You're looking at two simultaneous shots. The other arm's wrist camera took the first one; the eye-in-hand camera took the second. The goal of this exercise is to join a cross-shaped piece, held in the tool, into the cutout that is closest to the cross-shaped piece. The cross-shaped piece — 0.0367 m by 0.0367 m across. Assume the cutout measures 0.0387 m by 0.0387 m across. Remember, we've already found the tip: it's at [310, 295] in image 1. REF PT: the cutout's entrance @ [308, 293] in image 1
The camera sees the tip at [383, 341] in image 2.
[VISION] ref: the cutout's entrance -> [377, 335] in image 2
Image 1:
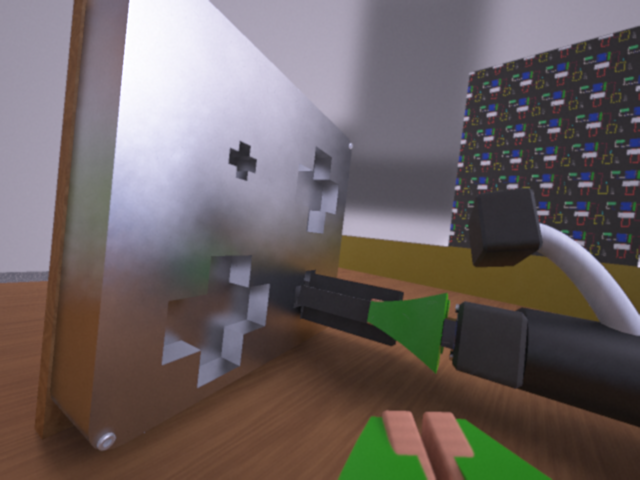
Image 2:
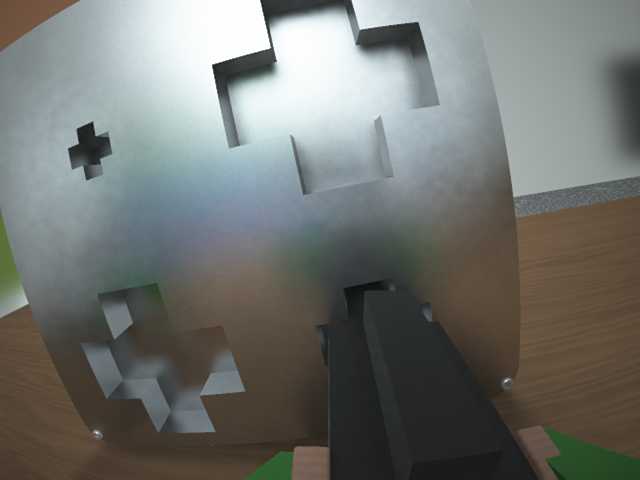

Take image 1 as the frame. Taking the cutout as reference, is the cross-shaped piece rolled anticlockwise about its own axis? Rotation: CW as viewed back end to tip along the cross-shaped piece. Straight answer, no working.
no
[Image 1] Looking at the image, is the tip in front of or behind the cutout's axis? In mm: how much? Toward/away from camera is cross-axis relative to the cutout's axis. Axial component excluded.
2.0 mm behind
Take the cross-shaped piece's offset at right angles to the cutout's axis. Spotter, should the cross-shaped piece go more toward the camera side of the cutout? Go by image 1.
Yes
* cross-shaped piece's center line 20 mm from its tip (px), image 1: [332, 301]
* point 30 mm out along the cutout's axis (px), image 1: [341, 301]
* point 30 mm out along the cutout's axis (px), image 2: [391, 387]
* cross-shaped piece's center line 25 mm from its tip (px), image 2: [396, 384]
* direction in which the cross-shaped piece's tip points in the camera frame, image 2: [0.03, -0.20, 0.98]
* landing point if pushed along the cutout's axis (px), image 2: [382, 339]
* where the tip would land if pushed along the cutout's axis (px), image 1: [308, 295]
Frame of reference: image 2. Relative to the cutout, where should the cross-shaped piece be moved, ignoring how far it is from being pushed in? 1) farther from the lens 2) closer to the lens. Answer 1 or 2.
2
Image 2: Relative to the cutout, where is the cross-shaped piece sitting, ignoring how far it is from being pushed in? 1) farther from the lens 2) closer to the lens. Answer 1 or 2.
1
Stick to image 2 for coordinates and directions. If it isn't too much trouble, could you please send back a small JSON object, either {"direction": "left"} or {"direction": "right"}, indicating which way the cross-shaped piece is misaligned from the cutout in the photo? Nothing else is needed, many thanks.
{"direction": "right"}
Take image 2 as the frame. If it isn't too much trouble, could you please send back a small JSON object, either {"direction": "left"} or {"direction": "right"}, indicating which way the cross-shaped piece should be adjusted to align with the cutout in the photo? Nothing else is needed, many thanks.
{"direction": "left"}
